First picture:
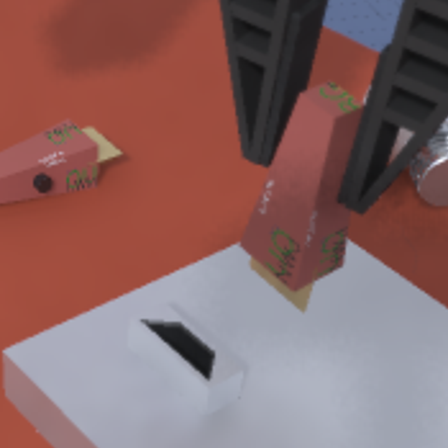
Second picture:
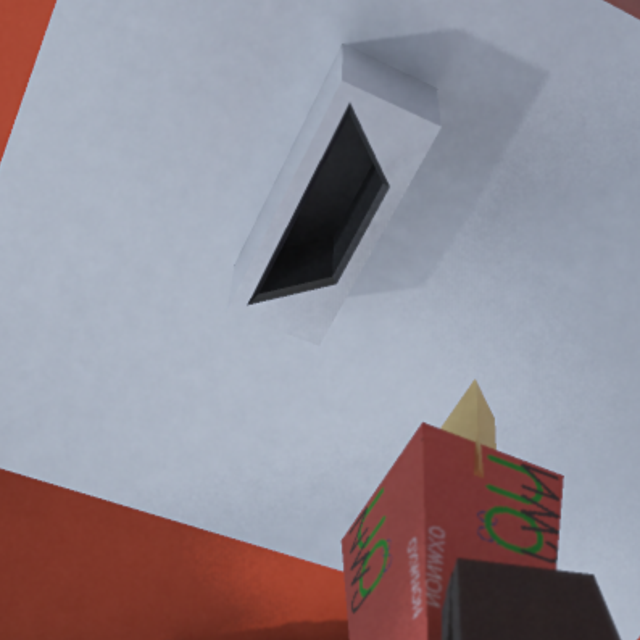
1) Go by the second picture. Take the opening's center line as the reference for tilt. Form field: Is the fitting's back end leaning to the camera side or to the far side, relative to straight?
The back end leans 3° to the far side.
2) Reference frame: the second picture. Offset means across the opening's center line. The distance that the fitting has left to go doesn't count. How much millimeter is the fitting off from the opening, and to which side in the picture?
8.9 mm to the right
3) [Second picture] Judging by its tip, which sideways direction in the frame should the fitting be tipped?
Left
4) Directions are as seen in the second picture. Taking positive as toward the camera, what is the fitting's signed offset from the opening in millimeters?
-13.3 mm
